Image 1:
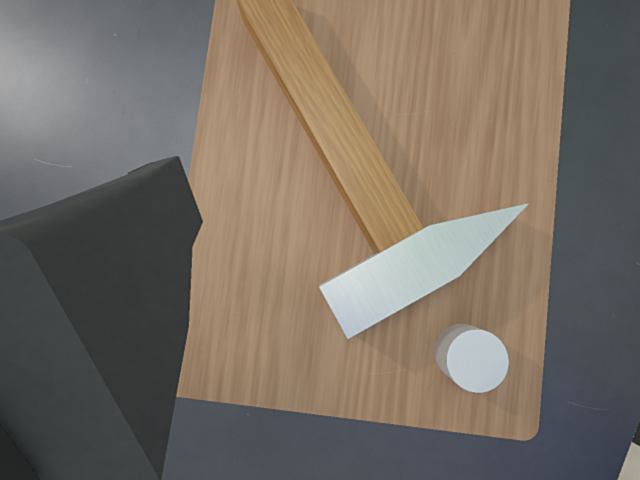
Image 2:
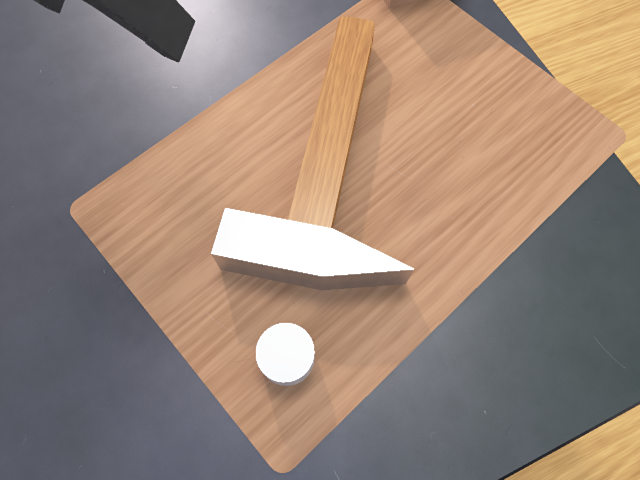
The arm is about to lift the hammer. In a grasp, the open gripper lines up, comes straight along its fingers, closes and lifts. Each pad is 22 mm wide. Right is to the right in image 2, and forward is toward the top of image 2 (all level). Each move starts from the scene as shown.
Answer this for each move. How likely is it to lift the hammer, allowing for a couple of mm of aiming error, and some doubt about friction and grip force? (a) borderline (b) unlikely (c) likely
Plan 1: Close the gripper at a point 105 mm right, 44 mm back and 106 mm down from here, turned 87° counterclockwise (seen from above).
b
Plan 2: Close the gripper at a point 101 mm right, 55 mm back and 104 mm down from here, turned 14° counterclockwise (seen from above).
c
